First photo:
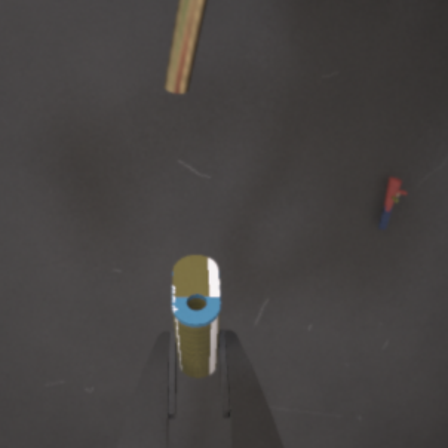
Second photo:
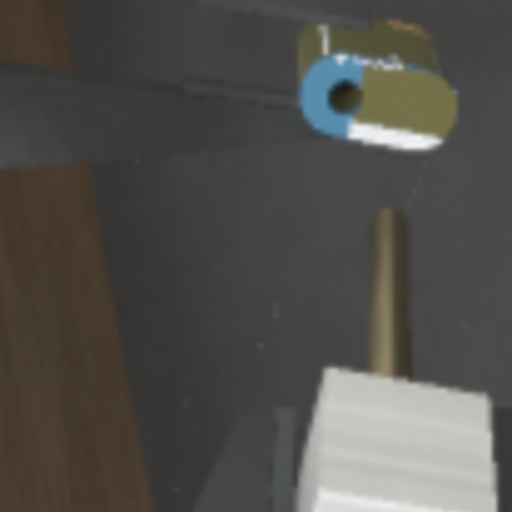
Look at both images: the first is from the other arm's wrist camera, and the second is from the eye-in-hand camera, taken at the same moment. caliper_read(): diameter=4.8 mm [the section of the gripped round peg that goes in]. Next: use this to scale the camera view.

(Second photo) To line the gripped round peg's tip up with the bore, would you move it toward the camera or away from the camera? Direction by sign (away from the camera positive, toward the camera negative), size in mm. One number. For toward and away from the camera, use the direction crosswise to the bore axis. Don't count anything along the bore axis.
+1.6
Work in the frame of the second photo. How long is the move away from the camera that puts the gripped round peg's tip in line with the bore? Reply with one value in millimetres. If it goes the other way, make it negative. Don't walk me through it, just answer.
+1.6
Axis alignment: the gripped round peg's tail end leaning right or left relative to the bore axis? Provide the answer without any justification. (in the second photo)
left
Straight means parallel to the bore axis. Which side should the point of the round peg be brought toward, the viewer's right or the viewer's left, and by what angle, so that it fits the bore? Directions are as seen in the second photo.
The viewer's left, 6°
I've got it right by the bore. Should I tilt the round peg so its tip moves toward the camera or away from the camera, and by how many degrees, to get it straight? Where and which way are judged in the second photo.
Tip away from the camera, 10°
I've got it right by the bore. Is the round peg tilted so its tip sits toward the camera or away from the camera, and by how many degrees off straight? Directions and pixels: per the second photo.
Tip toward the camera, 10°
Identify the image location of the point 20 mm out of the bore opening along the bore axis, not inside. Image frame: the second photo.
[350, 132]
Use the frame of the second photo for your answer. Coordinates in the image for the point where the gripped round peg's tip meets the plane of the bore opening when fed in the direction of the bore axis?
[363, 85]
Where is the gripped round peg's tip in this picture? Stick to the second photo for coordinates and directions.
[390, 224]
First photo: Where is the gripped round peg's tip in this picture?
[176, 87]
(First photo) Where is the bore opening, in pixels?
[196, 302]
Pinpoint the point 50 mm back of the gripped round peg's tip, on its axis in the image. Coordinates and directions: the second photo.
[389, 490]
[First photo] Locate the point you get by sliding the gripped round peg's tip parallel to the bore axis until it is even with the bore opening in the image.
[187, 295]
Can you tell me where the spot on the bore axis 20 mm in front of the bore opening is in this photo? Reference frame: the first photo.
[195, 256]
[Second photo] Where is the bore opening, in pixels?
[345, 97]
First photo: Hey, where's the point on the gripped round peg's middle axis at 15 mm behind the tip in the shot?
[189, 17]
